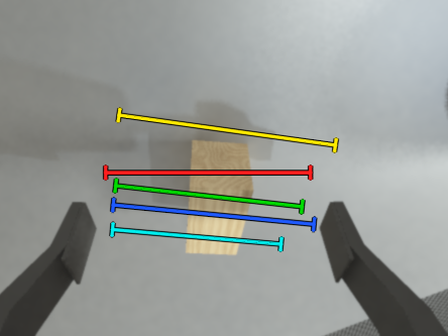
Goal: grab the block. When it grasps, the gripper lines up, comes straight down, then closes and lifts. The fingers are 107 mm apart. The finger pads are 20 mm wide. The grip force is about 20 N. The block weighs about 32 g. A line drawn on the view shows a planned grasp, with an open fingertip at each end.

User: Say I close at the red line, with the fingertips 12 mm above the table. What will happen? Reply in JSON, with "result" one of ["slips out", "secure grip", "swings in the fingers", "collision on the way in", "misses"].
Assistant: {"result": "secure grip"}
